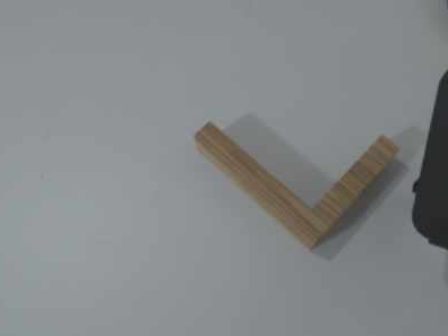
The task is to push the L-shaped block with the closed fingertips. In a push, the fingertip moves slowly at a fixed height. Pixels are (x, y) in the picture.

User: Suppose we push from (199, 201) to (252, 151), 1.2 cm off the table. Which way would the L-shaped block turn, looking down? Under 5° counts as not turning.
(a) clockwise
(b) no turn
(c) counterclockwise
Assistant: a
